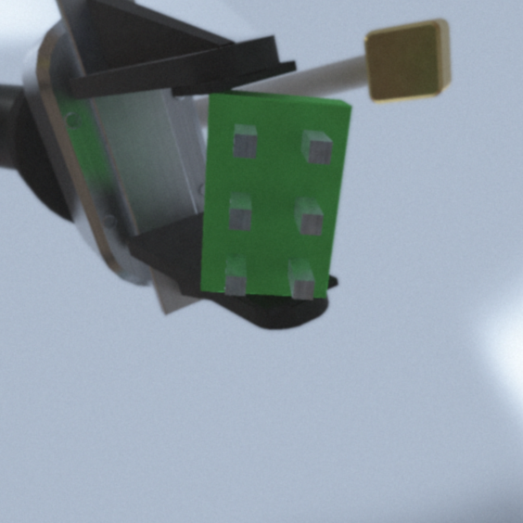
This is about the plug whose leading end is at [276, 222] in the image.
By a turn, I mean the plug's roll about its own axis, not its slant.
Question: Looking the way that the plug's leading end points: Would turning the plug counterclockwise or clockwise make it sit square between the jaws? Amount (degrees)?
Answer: Clockwise, 18 degrees

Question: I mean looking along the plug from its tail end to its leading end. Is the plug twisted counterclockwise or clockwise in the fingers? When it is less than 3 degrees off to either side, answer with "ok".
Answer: Counterclockwise
